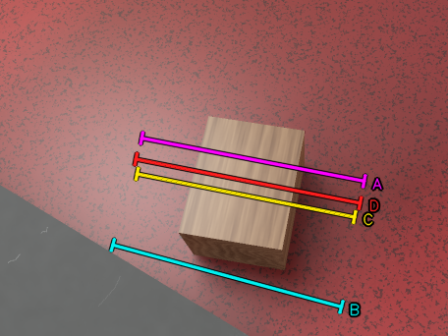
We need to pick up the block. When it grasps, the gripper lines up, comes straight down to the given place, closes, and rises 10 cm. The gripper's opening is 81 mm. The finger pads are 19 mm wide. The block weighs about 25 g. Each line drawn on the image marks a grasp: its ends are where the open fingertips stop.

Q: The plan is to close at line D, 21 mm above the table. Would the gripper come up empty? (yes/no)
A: no
